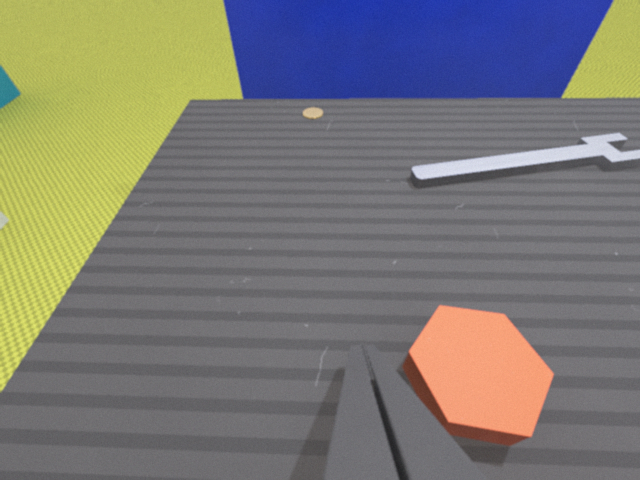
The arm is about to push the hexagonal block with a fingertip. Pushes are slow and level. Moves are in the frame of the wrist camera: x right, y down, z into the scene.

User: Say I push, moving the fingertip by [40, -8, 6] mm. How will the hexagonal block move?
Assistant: It slides, and turns clockwise by about 15° (seen from above).
